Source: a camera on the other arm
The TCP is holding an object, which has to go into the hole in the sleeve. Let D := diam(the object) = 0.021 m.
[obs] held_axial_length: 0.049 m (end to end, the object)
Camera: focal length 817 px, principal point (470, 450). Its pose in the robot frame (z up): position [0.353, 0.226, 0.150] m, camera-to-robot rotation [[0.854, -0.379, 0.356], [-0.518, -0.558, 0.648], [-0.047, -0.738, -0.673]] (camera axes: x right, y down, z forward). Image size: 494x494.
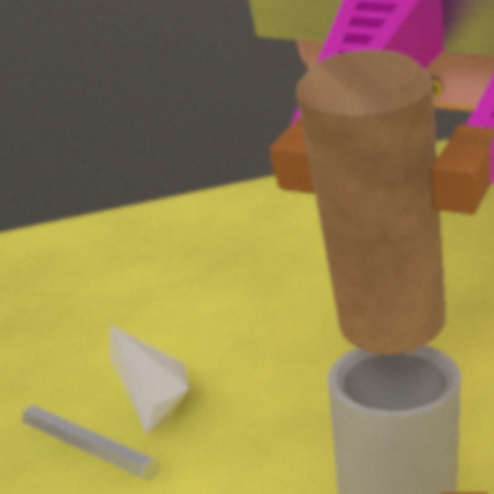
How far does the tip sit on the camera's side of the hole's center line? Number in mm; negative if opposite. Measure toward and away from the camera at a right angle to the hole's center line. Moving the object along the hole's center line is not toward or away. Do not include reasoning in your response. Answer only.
0.0
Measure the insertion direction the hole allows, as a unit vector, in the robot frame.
[-0.10, 0.00, -1.00]
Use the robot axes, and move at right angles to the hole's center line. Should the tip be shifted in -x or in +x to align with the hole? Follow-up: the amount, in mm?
0.0 mm
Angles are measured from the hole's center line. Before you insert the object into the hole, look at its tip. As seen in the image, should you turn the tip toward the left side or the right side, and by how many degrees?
The left side, 4.2 degrees
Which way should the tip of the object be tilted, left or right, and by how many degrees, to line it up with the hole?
Left, 4.2 degrees
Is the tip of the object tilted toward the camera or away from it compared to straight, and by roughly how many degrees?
Away from the camera, 6.9°
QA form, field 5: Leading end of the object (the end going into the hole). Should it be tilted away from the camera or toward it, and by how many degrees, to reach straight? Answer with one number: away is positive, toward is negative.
-6.9°
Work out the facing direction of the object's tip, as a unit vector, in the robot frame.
[0.02, 0.08, -1.00]
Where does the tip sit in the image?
(393, 326)
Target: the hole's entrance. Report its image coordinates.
(394, 376)
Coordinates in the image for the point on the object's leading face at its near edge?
(394, 354)
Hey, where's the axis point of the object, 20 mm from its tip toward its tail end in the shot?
(383, 238)
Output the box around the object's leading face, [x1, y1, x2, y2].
[350, 300, 436, 354]
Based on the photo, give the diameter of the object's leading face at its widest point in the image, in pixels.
86
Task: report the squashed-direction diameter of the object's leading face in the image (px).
53
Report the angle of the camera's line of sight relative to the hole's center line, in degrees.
55.6
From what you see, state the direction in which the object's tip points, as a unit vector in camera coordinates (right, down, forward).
[0.03, 0.68, 0.73]
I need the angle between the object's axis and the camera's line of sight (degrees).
52.2
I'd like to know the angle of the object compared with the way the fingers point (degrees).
90.0
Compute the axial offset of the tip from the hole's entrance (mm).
11.7
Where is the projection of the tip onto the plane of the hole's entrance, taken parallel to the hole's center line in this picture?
(395, 376)
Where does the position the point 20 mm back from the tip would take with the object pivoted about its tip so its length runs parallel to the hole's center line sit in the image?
(391, 231)
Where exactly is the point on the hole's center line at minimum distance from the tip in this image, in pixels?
(393, 326)
